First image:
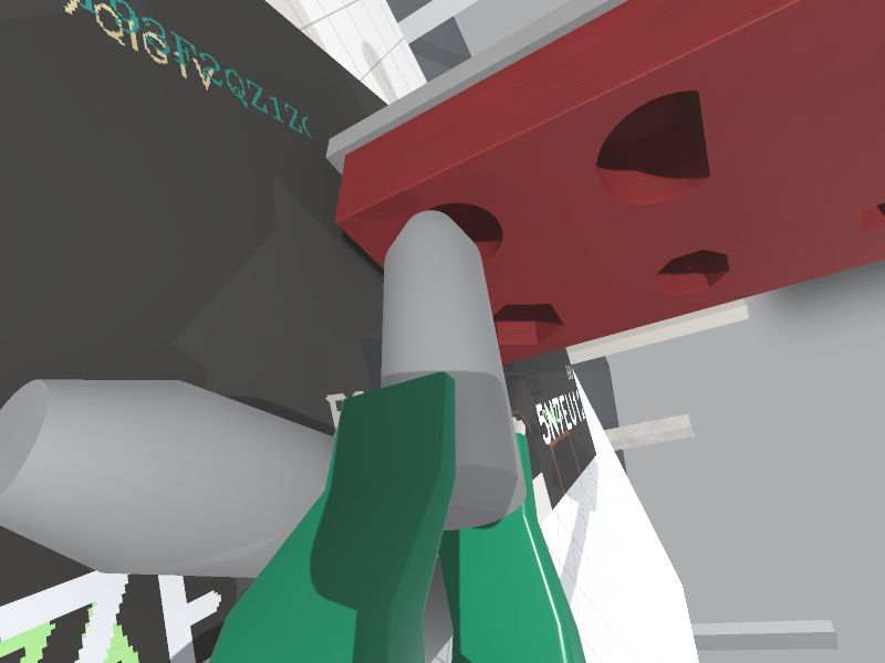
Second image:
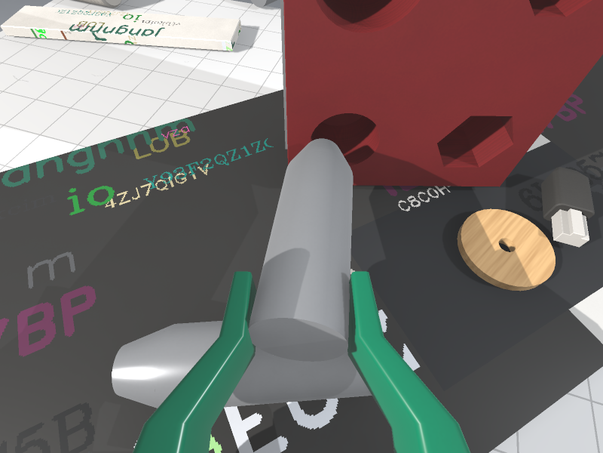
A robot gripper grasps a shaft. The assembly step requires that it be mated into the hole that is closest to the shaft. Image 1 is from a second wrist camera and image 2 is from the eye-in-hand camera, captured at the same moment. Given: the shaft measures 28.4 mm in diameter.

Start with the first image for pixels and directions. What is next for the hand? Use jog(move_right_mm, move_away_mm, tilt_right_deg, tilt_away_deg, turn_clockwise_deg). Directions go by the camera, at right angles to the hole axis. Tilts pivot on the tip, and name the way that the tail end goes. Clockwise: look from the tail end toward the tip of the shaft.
jog(8.1, 6.9, -3, 10, 0)
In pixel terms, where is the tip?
(430, 233)
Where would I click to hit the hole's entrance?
(455, 239)
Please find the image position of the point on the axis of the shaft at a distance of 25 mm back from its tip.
(434, 285)
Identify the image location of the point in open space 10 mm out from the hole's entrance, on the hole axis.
(456, 262)
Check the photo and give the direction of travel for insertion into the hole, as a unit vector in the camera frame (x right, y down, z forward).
[-0.01, -0.83, 0.55]
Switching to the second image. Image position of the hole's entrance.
(344, 142)
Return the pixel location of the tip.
(322, 154)
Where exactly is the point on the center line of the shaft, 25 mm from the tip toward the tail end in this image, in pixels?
(317, 191)
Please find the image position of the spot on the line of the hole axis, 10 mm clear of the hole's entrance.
(346, 158)
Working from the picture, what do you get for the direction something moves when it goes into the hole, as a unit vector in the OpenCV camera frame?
[0.00, -0.83, 0.56]
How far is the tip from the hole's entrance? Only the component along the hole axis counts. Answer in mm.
3.9 mm
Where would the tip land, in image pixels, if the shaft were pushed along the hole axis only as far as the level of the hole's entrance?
(322, 148)
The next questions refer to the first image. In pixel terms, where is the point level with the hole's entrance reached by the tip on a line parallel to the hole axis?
(430, 224)
